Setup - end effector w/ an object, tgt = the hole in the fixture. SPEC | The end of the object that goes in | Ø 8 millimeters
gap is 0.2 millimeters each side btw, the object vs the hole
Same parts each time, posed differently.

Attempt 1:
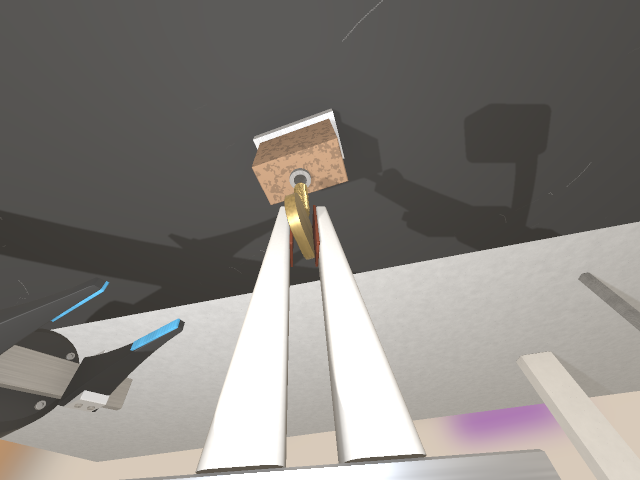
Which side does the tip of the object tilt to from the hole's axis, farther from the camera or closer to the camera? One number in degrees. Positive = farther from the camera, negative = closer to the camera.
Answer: 0.0
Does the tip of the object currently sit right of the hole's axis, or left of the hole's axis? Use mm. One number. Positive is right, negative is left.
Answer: 0.1

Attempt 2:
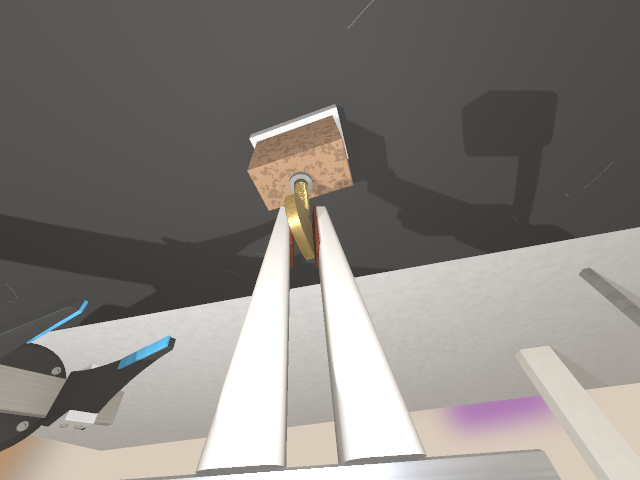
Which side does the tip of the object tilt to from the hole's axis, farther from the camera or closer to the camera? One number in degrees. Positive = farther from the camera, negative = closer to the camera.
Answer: 0.0
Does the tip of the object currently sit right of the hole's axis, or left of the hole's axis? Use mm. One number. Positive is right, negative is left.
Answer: 0.0
